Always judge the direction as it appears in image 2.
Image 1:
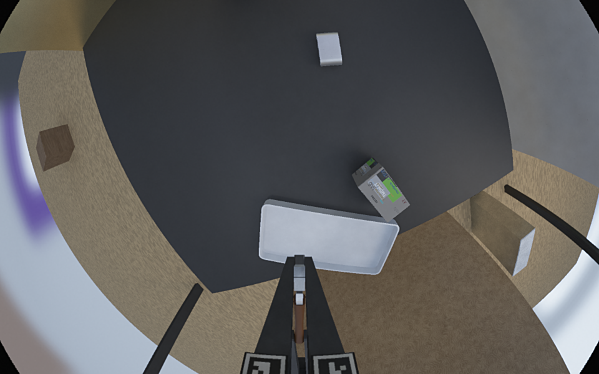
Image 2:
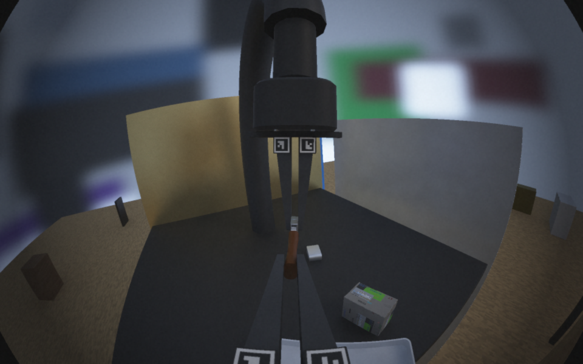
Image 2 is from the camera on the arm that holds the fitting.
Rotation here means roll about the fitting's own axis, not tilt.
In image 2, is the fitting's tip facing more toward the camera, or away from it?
Away
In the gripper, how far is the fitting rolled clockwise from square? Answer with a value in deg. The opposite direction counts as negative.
0
